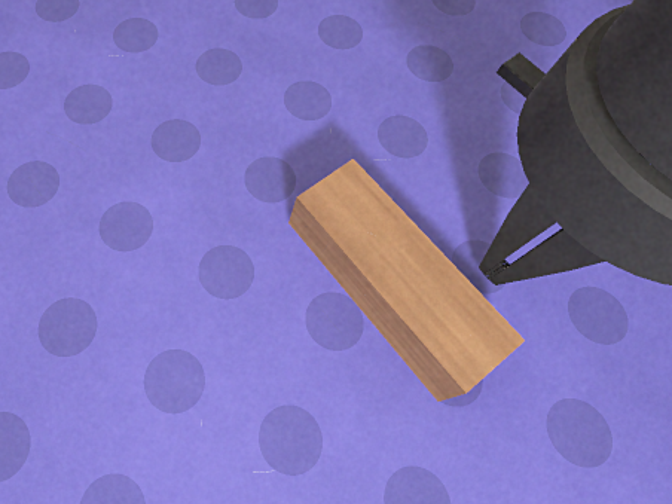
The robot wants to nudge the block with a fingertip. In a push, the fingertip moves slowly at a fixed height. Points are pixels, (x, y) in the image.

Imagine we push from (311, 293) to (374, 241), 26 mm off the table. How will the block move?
It slides, and turns clockwise by about 15° (seen from above).
